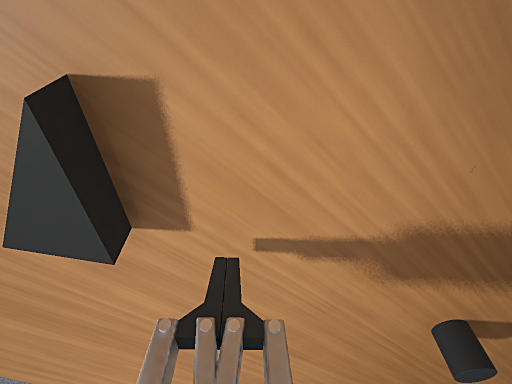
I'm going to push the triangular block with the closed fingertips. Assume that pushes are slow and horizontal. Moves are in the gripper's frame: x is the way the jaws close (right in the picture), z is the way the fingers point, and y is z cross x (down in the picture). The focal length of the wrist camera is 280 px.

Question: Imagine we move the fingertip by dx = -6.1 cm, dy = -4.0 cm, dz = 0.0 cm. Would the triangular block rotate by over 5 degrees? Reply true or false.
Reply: false

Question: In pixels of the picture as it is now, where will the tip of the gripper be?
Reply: (66, 197)

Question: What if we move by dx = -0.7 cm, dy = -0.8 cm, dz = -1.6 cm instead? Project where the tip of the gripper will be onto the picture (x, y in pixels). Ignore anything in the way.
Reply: (207, 283)

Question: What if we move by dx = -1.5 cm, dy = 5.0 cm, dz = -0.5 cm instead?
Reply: (203, 325)

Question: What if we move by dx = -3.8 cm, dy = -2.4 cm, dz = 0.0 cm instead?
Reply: (134, 227)

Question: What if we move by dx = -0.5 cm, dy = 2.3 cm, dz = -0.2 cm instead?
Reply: (219, 294)
